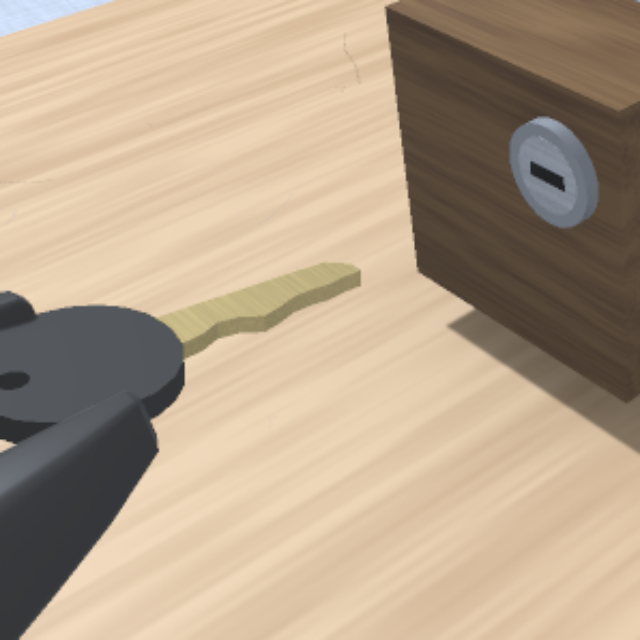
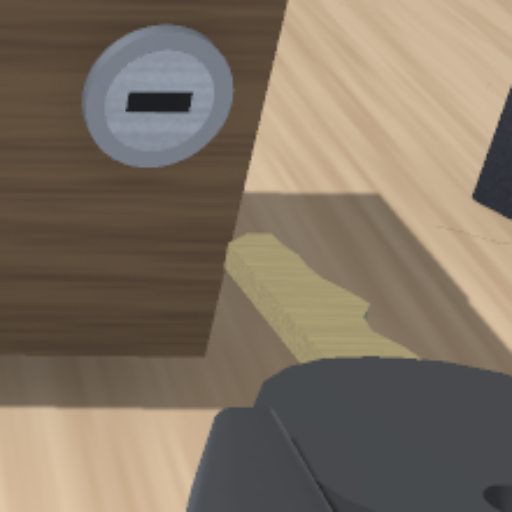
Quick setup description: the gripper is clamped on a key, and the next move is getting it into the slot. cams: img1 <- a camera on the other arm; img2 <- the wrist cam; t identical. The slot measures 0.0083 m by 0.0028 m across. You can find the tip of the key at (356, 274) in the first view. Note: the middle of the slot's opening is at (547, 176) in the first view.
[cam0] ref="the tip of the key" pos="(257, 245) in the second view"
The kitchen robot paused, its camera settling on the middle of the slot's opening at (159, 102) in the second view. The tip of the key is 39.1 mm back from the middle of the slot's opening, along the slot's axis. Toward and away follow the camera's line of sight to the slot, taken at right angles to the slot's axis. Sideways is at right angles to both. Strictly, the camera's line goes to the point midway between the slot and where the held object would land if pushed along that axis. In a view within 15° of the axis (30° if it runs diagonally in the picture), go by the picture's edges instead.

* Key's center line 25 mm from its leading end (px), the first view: (201, 328)
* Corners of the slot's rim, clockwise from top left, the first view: (530, 160), (564, 177), (564, 192), (531, 174)
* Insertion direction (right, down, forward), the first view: [0.70, -0.39, 0.60]
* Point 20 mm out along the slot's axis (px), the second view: (200, 170)
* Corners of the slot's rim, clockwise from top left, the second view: (128, 91), (193, 91), (189, 112), (125, 112)
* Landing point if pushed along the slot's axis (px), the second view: (164, 96)
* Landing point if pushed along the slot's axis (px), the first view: (549, 172)
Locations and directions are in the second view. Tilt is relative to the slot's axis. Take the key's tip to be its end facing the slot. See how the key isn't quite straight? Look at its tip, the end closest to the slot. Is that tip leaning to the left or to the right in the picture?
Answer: Left
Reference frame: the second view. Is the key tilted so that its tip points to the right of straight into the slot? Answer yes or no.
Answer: no
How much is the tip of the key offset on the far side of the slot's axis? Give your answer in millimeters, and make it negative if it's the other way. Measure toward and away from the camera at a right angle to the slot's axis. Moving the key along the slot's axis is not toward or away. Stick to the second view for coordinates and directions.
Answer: -0.3
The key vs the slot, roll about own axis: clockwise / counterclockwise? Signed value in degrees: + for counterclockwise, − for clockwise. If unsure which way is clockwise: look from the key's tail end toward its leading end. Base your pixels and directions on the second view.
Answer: 0
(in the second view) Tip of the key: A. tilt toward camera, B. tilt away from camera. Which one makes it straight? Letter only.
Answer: A
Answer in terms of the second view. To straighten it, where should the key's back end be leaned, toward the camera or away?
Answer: It should be leaned away from the camera.
